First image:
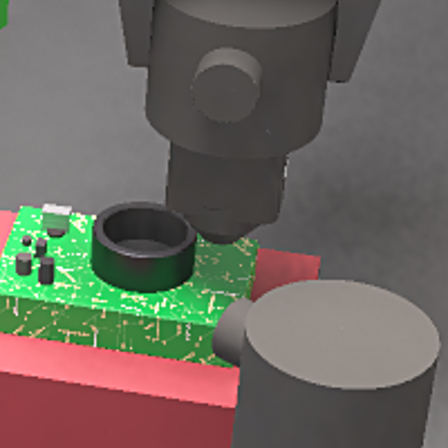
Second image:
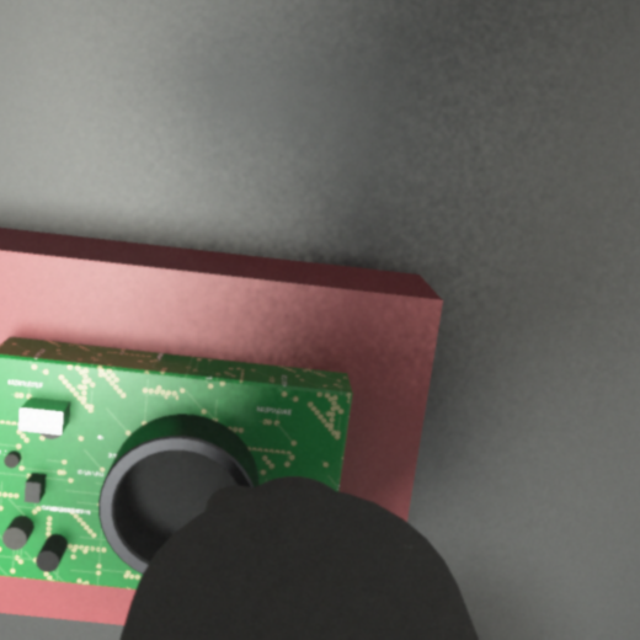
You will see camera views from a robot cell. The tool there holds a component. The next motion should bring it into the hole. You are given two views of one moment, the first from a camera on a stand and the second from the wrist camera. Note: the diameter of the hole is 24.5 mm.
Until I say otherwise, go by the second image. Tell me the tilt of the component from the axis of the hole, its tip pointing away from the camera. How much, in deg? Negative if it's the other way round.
0
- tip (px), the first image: (220,234)
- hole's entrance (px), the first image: (145,228)
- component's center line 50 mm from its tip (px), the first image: (236,81)
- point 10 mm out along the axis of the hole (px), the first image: (147,199)
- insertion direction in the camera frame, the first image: [-0.01, 0.83, 0.56]
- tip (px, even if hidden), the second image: (292,517)
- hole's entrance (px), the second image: (177,512)
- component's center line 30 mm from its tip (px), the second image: (295,607)
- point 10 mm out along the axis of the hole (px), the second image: (171,537)
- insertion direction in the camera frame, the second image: [0.00, -0.23, 0.97]
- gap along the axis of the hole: 0.7 mm
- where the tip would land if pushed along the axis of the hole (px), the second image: (292,516)
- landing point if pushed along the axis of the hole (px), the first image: (220,236)

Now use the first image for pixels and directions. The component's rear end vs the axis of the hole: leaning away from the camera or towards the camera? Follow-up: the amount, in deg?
0°
